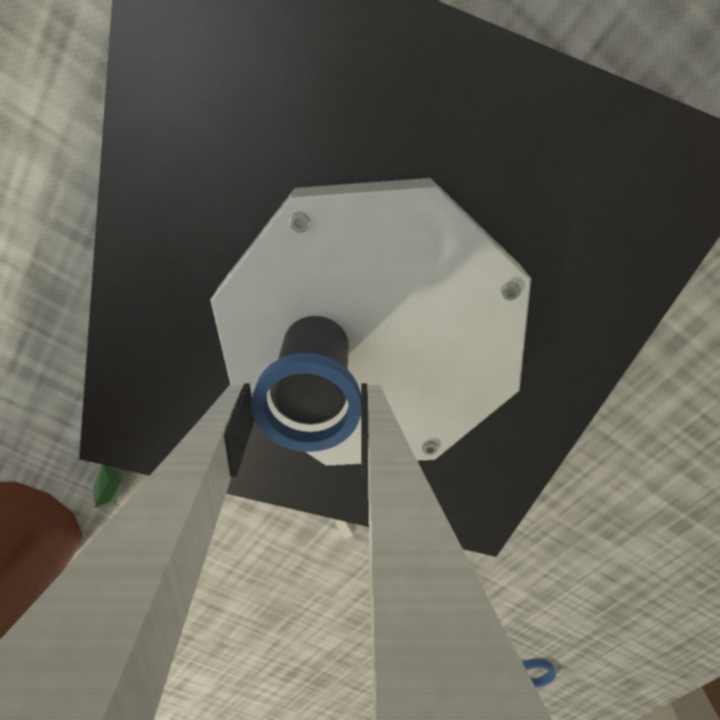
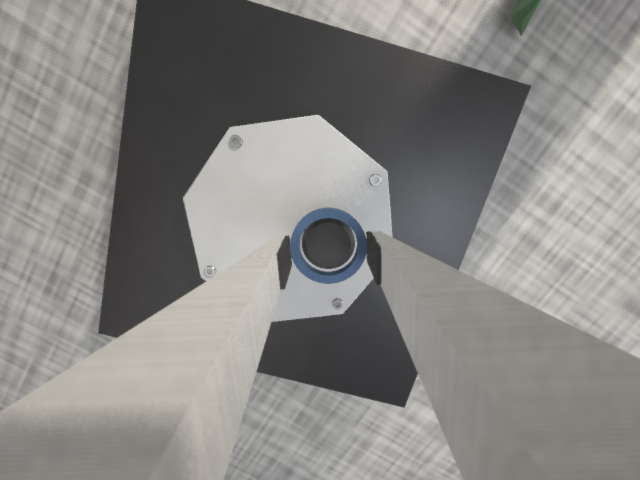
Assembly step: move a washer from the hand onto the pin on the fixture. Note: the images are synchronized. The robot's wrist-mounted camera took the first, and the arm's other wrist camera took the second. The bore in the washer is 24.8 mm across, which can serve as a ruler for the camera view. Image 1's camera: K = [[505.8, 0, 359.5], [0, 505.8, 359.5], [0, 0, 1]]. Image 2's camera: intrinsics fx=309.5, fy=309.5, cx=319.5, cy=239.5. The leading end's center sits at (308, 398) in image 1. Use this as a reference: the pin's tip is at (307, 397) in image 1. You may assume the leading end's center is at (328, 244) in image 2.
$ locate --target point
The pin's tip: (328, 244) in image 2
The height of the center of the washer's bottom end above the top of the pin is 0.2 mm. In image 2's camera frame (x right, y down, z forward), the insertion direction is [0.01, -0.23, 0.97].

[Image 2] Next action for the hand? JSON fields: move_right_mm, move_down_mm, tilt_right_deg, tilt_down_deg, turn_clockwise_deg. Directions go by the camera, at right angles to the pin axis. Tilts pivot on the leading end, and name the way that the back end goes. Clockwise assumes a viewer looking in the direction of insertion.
{"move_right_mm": 0.1, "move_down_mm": 0.2, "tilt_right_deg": 0, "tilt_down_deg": 0, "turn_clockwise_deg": 0}

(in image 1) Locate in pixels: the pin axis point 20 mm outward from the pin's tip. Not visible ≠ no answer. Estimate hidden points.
(301, 439)

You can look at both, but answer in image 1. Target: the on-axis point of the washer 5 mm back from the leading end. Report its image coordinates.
(306, 408)

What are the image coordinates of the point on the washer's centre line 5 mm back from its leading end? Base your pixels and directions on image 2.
(328, 247)

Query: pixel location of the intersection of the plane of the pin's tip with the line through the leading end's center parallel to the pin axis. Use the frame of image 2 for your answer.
(328, 244)

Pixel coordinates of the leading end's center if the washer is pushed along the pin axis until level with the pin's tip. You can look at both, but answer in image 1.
(308, 398)

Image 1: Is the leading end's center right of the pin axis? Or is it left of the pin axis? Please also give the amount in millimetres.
0.1 mm right
